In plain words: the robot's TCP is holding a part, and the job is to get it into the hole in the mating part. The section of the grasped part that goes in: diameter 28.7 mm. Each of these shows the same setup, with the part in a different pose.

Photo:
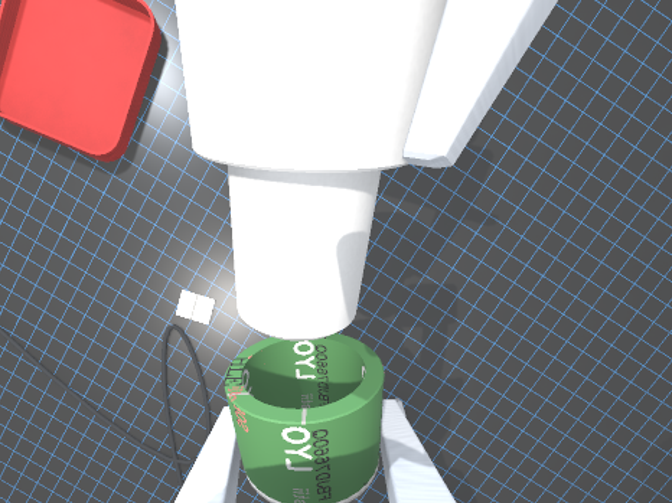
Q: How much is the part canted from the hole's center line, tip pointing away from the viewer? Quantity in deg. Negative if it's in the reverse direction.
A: 6.6

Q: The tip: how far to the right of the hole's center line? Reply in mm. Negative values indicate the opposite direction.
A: 0

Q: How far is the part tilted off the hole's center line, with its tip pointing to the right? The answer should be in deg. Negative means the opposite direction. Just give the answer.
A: -7.1

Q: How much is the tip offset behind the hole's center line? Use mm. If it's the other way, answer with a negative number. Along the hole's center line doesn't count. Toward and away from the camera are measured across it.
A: 0
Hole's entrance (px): [302, 367]
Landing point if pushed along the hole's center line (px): [301, 367]
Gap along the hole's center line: 17 mm

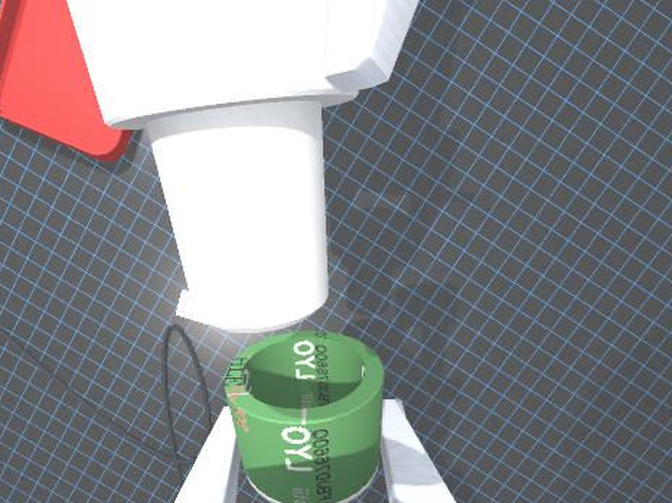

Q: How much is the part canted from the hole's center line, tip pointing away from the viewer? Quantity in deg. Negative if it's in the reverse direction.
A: 0.0

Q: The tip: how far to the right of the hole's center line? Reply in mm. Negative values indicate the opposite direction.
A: -8

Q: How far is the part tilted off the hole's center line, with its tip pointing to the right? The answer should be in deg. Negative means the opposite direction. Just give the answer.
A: 0.0

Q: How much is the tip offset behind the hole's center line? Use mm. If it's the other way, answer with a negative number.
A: -8
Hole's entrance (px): [302, 367]
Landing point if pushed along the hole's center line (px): [274, 388]
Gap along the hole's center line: 23 mm

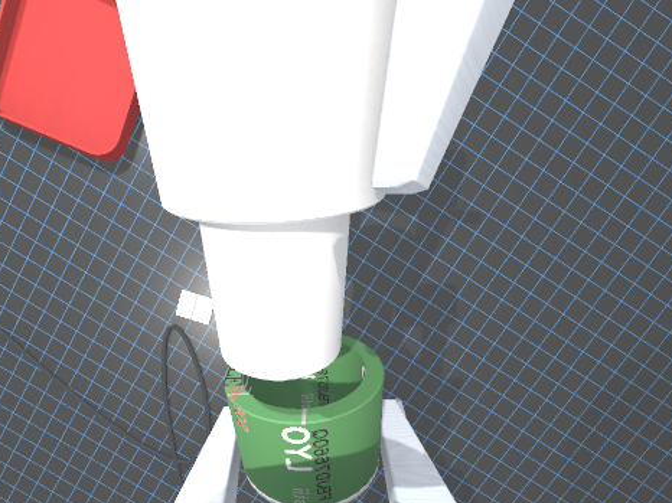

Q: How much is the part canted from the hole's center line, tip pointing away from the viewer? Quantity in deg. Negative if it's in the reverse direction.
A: 3.7

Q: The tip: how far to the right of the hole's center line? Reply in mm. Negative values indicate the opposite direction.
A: -5

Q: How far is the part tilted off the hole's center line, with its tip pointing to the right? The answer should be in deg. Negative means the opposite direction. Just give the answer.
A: -3.7

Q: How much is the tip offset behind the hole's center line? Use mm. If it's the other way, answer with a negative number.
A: -5
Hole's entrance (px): [302, 367]
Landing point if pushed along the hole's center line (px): [285, 381]
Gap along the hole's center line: 10 mm

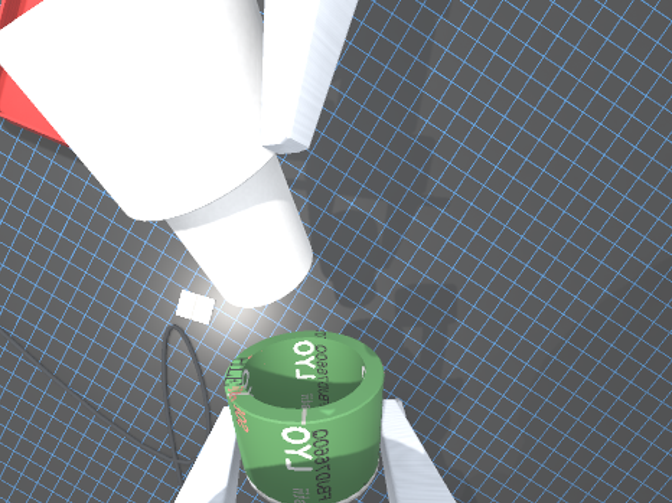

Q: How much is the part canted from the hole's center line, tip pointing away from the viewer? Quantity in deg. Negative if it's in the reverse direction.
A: 22.8

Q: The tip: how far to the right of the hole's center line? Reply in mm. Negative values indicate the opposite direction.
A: -7

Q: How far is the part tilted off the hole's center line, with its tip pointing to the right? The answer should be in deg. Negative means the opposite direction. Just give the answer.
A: 16.2

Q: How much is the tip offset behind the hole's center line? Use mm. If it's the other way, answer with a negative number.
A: 20
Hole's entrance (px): [302, 367]
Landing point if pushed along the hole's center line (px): [275, 336]
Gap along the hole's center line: 21 mm

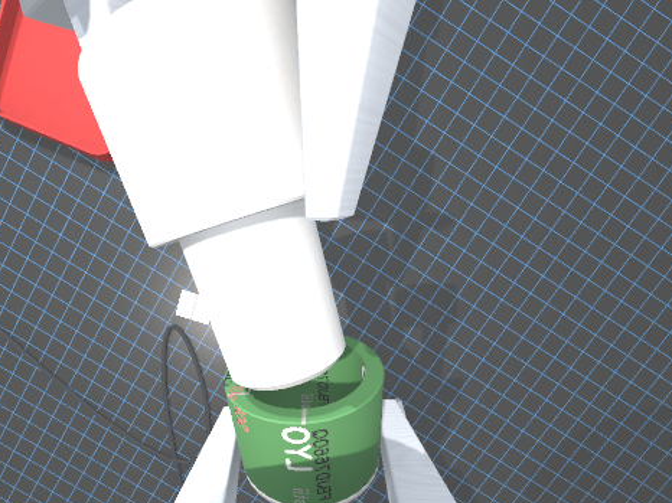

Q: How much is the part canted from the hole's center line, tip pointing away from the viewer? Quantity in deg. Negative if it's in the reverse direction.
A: -10.3

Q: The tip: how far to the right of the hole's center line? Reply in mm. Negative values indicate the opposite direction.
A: -3

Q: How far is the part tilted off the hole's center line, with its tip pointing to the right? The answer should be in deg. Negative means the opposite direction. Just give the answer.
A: 10.3

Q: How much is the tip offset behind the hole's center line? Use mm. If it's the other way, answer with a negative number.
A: -7
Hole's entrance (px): [302, 367]
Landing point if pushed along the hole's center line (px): [291, 383]
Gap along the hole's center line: 6 mm

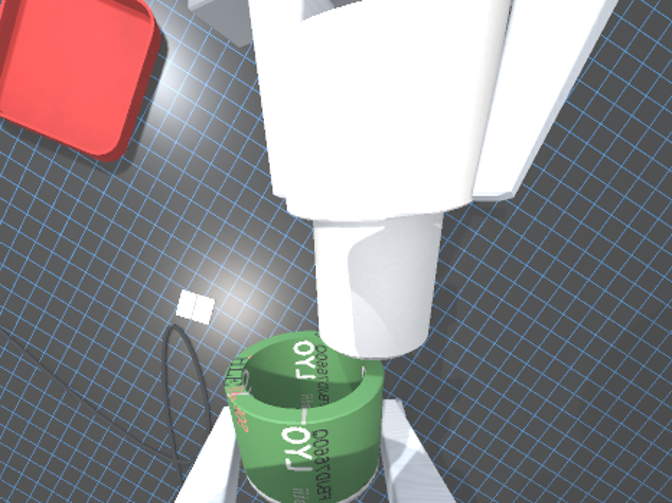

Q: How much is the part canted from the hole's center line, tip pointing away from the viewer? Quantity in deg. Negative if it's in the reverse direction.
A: 0.0

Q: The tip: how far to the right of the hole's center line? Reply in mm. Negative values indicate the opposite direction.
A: 19

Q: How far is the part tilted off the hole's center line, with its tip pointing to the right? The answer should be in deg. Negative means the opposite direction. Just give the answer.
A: 0.0

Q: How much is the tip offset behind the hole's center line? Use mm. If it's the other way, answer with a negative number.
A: 9
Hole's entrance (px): [302, 367]
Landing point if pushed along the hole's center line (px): [371, 348]
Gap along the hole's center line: 4 mm

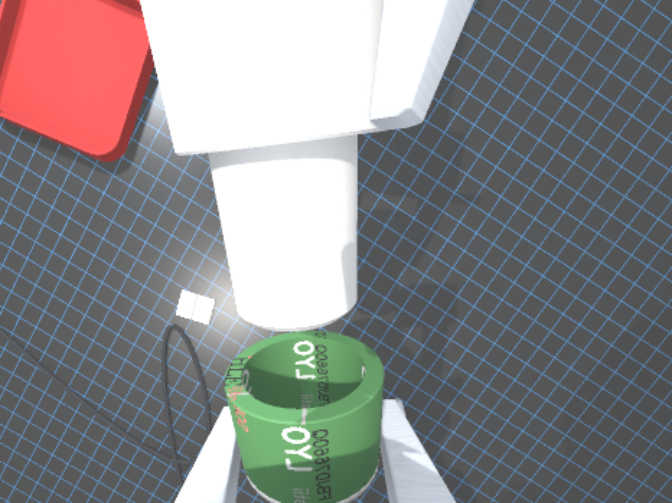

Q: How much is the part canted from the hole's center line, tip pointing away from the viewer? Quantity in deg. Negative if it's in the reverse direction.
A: 0.0

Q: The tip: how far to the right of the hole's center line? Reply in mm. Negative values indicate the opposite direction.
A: 0

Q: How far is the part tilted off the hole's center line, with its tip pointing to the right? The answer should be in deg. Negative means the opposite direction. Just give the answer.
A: 0.0

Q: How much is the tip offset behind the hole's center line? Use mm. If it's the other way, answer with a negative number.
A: 0
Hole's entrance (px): [302, 367]
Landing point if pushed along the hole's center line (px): [302, 367]
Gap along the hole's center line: 18 mm

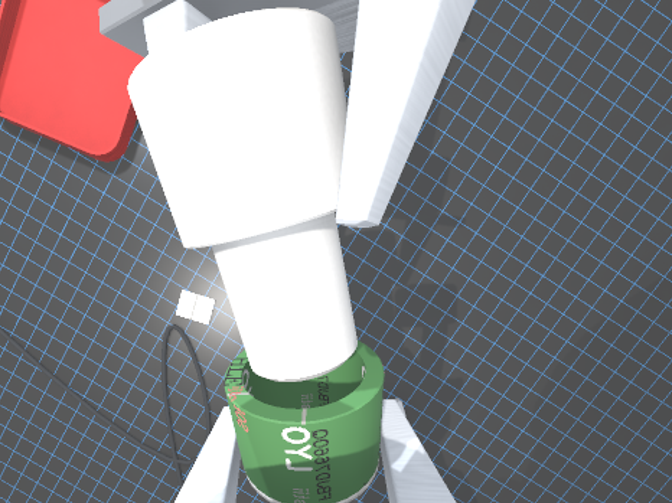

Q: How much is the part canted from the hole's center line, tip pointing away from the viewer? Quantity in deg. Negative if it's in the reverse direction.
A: -6.7

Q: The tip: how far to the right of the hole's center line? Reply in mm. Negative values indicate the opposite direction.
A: 1

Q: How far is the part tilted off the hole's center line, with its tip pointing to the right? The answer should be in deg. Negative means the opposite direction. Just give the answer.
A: 8.3

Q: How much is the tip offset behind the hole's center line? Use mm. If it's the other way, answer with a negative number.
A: 0
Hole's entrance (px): [302, 367]
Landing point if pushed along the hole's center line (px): [305, 366]
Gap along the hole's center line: 3 mm
